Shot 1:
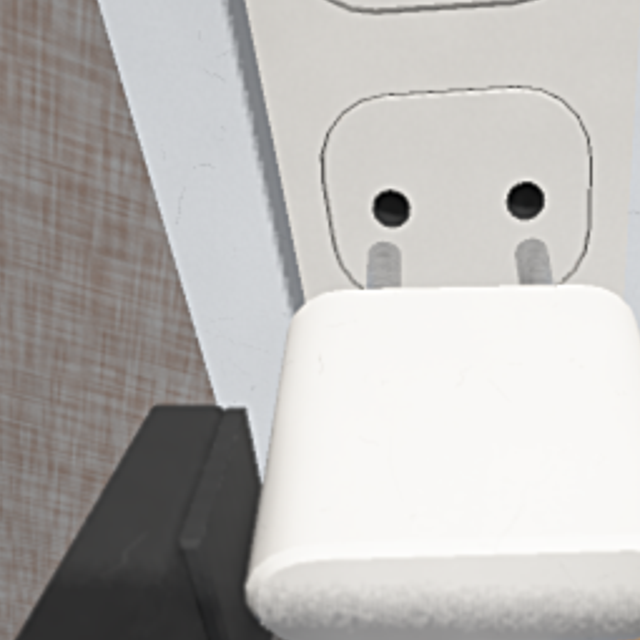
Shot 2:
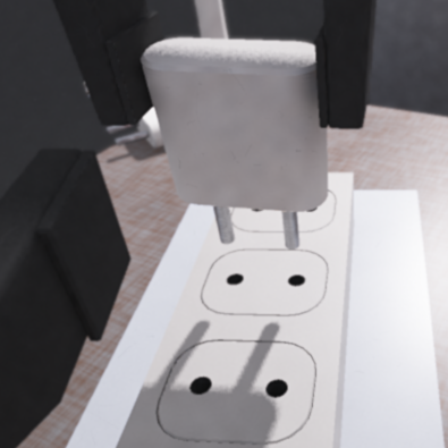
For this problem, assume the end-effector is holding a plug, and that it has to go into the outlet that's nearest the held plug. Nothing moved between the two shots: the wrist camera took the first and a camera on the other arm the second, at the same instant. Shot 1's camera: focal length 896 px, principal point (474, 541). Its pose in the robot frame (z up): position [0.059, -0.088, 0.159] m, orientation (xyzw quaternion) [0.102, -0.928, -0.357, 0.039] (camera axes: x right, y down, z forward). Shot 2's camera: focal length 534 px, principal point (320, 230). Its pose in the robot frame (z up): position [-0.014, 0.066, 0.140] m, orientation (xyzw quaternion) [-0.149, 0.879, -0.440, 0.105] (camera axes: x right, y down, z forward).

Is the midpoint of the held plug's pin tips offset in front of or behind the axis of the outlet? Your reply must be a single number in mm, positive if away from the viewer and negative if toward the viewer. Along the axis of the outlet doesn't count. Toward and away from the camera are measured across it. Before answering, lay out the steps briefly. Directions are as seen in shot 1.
Shot 1: tip at (458, 253), outlet at (458, 205)
Shot 2: tip at (260, 242), outlet at (265, 279)
Let g be the gap along the axis, d the offset away from shot 1's camera, and s the offset to the right in shot 1
s ≈ 0.2 mm
In shot 1 it looks 5.8 mm out along the axis: 0.37 g + 0.93 d = 5.8
In shot 2 it looks 10.7 mm out along the axis: 0.76 g - 0.61 d - 0.24 s = 10.7
Solving: g = 14.5 mm, d = 0.5 mm
So: +0.5

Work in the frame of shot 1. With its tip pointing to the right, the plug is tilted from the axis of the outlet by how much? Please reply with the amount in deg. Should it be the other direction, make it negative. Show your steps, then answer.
Tip at (458, 253)
50 mm back along its center line: (474, 543)
If it were straight, that would be at (450, 498)
The difference has a component of 25.8 px to the right
At about 11.04 px/mm, that's 25.8 / 11.04 = 2.3 mm
Its back end leans asin(2.3 / 50) = 3° that way, so its tip points to the left
So: -3

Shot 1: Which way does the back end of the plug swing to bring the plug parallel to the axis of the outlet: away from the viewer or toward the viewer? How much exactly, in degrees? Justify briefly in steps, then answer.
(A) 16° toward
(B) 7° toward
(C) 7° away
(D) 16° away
If it were straight, the plug would be seen about 24° from end-on
It's seen about 31° from end-on
Its back end leans 31 - 24 = 7° away from the viewer, so its tip points toward the viewer
So: B

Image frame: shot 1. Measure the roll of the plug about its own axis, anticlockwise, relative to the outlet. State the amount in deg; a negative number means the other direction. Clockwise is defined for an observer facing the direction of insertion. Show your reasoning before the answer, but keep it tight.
Across its tip, its midline runs from (368, 254) to (547, 251)
Matched to the outlet, that would run from (369, 259) to (547, 246)
So it's rolled about 3° clockwise
So: -3
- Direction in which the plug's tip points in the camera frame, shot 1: [-0.04, -0.75, 0.66]
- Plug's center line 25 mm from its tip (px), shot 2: (249, 172)
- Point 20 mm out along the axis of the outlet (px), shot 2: (257, 226)
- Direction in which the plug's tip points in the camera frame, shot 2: [0.03, 0.73, 0.68]
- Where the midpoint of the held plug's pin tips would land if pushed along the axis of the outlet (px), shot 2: (265, 281)
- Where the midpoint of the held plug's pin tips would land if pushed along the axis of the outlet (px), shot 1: (459, 208)
